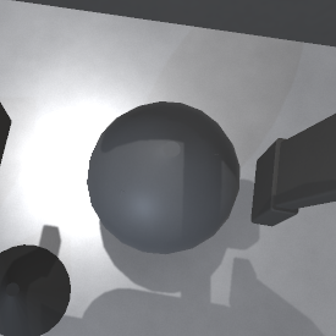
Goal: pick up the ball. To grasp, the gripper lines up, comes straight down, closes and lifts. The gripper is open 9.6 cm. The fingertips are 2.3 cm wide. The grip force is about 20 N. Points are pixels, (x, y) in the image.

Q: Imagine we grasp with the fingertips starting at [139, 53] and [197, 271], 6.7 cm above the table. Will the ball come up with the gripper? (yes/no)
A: no
